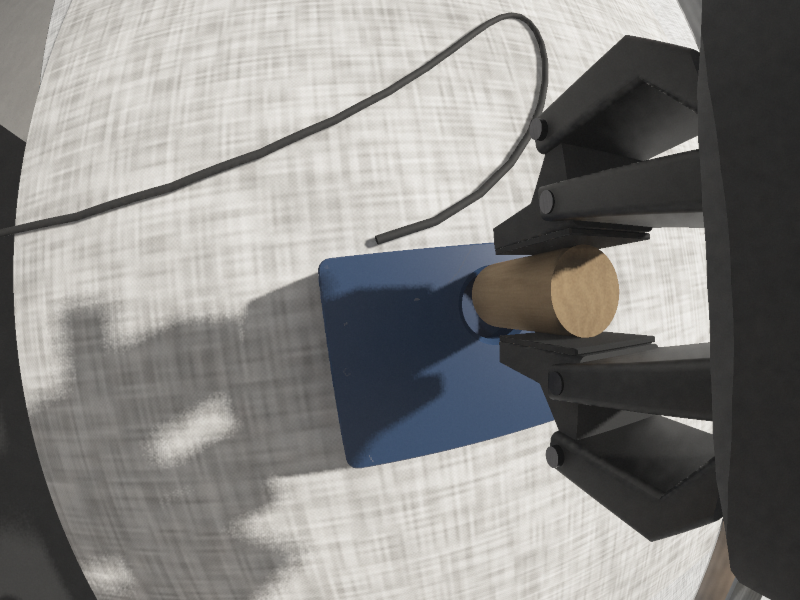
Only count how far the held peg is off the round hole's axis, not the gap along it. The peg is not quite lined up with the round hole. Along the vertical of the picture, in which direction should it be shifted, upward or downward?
Downward

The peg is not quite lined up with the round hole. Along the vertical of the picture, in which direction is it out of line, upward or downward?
Upward

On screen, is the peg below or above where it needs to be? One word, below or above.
above

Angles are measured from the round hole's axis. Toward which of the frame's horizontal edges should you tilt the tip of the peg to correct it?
Toward the bottom edge
